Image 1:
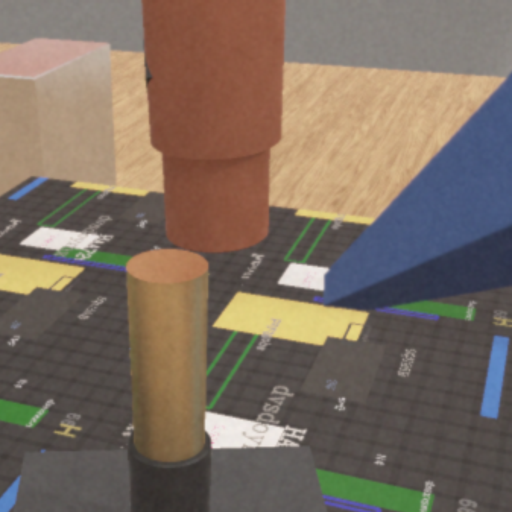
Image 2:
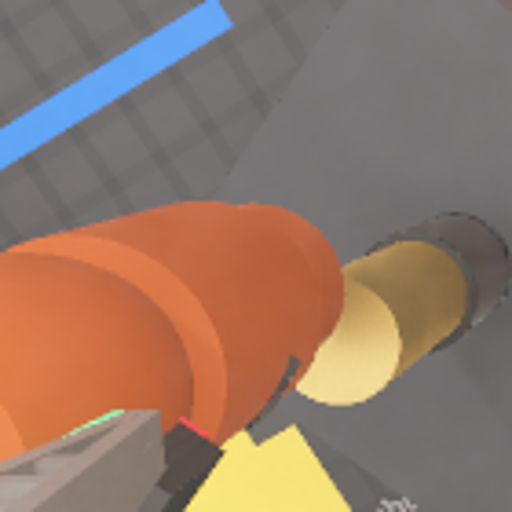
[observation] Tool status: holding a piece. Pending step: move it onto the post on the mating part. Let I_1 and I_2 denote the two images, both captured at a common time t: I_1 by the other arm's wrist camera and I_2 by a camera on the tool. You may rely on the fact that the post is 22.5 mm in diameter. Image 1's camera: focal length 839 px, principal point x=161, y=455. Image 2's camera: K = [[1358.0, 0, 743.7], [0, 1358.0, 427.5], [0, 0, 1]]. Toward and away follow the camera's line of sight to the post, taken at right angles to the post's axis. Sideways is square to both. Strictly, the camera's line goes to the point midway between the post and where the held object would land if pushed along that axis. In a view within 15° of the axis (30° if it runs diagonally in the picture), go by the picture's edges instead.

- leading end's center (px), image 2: x=262, y=285
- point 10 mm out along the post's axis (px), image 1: x=166, y=230
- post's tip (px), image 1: x=167, y=265

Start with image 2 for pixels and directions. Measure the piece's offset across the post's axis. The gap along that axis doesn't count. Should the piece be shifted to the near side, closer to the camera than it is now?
Yes

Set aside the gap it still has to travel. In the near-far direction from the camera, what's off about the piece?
It's too far from the camera.

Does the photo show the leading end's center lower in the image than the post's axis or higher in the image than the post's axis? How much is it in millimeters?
higher, 13.5 mm

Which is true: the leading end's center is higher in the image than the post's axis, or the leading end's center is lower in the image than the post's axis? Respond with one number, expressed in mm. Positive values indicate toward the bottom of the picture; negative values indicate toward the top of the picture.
-13.5
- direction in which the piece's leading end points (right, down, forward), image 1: [0.06, 0.79, 0.61]
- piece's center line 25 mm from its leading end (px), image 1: x=215, y=134
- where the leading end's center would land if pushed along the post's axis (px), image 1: x=216, y=270
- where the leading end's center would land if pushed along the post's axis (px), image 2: x=284, y=277

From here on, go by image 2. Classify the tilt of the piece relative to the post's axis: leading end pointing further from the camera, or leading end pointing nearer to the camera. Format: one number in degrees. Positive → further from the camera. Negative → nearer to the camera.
2
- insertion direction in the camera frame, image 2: [0.00, -0.24, 0.97]
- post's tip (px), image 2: x=335, y=341

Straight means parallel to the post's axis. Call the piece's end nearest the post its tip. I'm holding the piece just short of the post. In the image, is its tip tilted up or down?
Up
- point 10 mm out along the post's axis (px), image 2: x=317, y=352
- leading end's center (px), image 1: x=217, y=232

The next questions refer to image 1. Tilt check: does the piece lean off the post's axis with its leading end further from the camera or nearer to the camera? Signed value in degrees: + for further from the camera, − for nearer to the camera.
1

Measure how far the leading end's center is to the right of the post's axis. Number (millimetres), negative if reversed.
13.3

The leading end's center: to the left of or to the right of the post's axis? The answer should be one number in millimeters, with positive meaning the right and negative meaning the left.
13.3
